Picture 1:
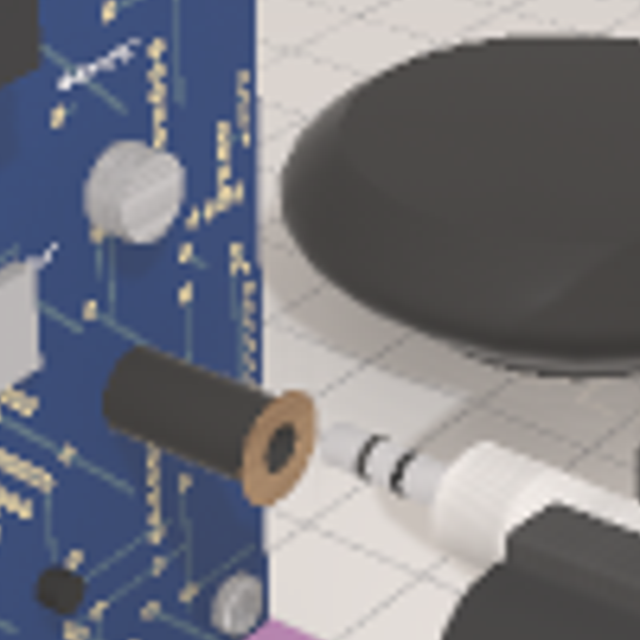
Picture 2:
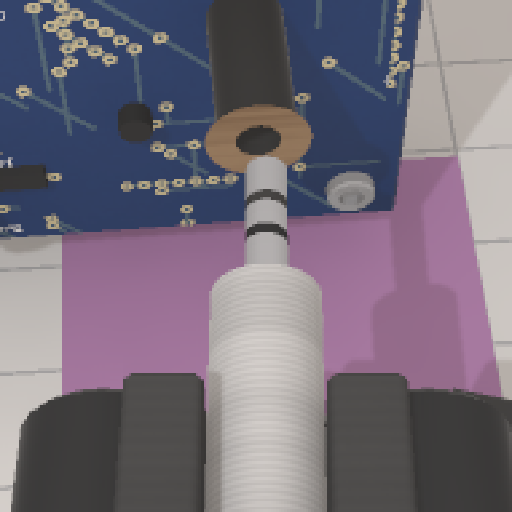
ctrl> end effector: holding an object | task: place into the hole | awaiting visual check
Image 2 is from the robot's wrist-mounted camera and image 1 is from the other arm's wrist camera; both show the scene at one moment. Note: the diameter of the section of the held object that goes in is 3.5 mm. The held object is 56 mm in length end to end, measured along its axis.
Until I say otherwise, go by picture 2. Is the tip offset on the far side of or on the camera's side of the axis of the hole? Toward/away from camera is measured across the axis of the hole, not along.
Camera's side

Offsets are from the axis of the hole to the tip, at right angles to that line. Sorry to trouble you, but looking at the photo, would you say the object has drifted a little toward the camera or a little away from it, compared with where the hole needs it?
toward

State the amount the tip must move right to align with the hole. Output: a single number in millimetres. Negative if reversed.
-0.4

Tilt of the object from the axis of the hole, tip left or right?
Right

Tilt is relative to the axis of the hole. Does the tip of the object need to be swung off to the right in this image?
No.

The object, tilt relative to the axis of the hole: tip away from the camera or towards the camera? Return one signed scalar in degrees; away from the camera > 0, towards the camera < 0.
4

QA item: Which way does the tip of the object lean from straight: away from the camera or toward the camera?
The tip leans 4° away from the camera.
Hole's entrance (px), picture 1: (280, 448)
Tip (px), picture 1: (330, 440)
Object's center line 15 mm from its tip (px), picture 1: (481, 504)
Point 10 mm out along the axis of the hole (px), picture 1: (384, 490)
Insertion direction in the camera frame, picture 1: [-0.82, -0.39, 0.43]
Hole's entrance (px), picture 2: (258, 140)
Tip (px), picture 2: (266, 165)
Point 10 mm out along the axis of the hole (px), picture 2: (269, 231)
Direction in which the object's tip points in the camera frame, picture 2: [0.00, -0.83, 0.56]
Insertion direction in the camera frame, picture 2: [-0.09, -0.85, 0.51]
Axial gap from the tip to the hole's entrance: 4.7 mm
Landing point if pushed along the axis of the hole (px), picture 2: (261, 123)
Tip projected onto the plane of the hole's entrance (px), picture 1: (281, 420)

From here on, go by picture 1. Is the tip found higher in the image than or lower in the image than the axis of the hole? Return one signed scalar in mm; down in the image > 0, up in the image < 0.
-2.0
